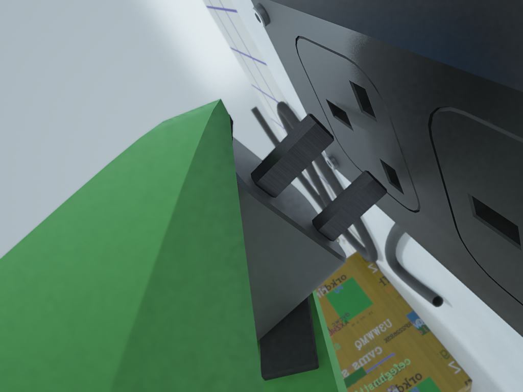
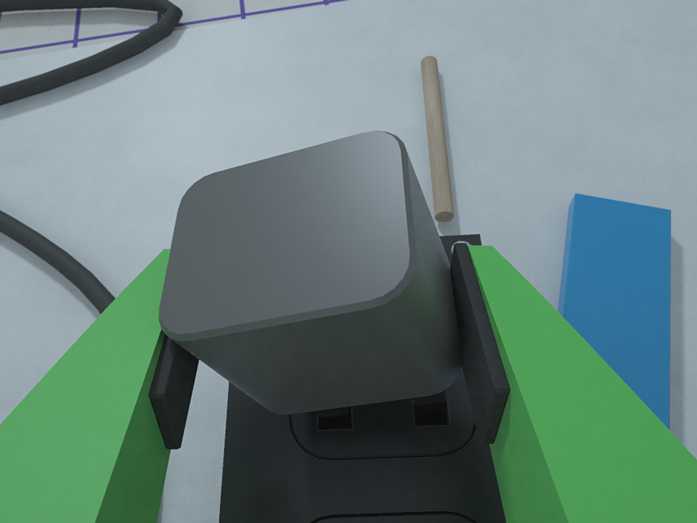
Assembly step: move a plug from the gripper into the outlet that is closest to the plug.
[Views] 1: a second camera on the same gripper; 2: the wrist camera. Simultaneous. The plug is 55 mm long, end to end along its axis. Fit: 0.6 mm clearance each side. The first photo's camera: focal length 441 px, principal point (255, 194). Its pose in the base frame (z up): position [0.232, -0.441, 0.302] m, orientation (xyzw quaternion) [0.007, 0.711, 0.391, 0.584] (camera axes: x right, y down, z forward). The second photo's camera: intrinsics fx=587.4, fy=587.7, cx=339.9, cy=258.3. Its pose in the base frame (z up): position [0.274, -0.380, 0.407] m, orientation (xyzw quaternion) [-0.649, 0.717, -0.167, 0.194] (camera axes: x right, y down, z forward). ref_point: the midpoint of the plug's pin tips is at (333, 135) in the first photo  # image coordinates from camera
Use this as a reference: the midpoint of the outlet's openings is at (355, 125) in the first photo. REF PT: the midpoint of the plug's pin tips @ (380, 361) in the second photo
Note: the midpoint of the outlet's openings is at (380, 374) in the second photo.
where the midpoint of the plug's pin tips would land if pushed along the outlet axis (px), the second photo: (380, 369)
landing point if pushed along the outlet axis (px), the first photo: (352, 123)
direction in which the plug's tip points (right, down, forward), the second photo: [0.34, 0.52, 0.78]
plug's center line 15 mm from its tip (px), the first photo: (288, 180)
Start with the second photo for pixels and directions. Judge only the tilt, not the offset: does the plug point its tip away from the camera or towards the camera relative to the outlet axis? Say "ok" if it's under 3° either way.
towards
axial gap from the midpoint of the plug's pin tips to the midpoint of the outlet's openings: 5 mm
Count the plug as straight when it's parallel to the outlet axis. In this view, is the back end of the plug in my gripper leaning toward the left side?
Yes
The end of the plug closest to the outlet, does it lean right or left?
It leans right.
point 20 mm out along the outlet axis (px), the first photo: (284, 173)
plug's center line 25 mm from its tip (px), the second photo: (343, 312)
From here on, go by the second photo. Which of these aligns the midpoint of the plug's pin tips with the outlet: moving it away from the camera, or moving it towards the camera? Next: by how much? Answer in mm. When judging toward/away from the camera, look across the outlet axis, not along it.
1 mm towards
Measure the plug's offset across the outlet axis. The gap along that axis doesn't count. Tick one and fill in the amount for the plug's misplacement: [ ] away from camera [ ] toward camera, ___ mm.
Away from camera, 1 mm
